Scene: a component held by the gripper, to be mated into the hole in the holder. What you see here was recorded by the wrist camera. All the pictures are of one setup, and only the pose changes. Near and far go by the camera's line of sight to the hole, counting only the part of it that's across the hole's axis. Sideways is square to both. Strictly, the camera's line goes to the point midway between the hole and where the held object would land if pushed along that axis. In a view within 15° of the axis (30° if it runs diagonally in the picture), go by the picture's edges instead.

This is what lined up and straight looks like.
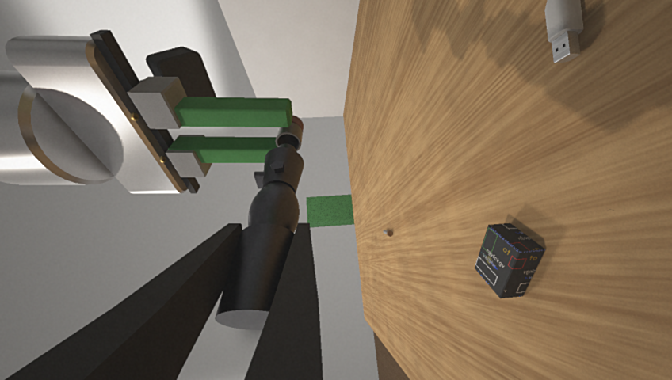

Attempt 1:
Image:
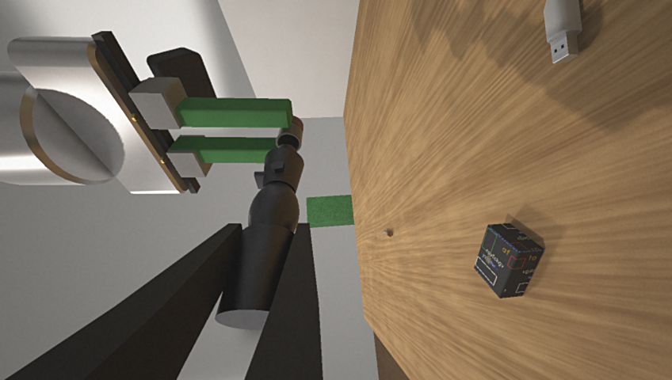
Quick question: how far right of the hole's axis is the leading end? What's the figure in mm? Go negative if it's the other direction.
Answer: -0.1

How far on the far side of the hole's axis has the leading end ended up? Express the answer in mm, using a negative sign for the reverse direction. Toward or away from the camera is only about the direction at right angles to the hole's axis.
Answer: -0.4

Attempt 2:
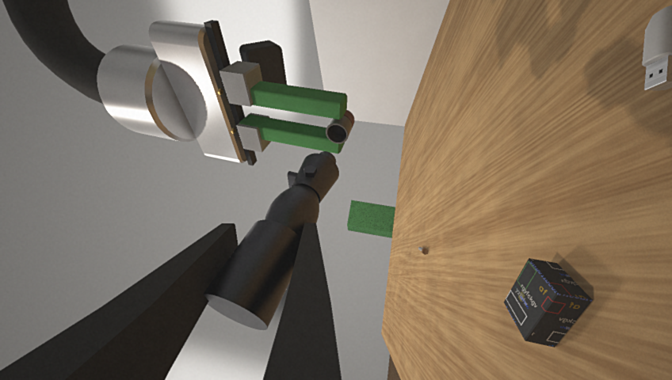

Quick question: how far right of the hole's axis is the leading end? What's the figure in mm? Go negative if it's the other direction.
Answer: 1.8

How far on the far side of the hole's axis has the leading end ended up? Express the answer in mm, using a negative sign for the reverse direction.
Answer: 0.6

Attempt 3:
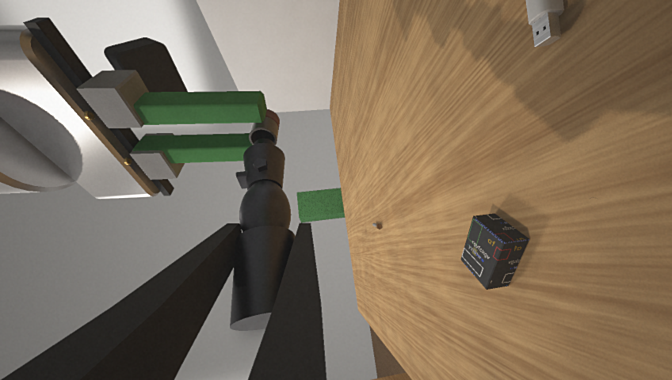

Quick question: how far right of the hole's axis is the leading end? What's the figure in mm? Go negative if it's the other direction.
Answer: 1.5

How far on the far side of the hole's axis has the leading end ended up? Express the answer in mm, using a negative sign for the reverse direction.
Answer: 1.1

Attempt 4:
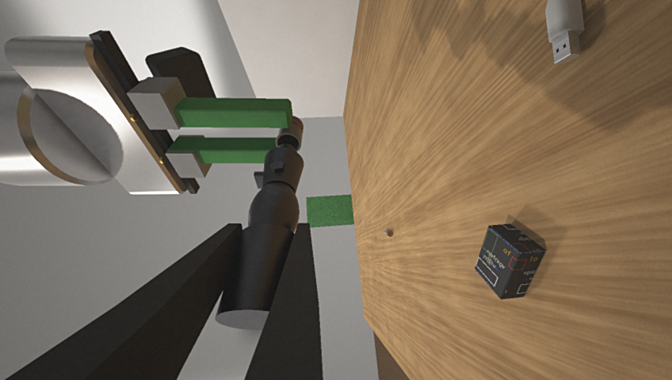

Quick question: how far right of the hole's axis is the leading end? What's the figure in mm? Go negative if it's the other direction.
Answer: -0.1

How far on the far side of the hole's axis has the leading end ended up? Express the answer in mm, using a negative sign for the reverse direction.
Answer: -0.1

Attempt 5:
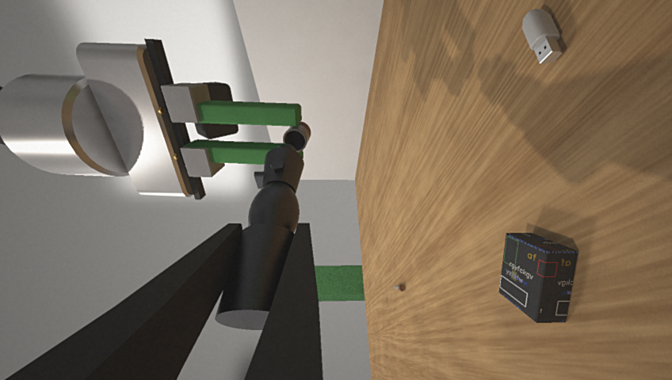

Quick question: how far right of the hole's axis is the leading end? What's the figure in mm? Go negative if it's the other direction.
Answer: -1.9

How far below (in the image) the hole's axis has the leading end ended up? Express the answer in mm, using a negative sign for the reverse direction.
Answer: 1.6

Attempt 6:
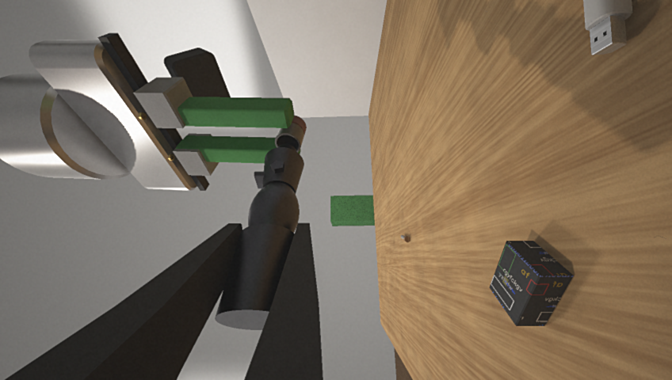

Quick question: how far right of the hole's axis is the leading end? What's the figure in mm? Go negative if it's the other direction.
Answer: 1.0

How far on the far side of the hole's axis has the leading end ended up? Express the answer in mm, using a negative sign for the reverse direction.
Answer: 1.9

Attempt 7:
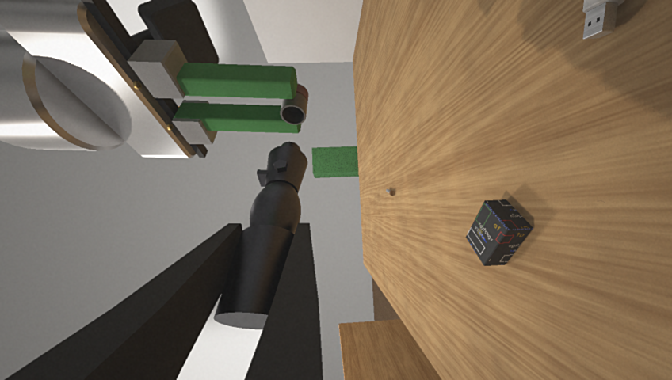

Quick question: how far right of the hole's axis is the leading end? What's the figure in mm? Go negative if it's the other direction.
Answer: 1.8

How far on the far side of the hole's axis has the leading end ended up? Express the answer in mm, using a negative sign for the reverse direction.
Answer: 6.7
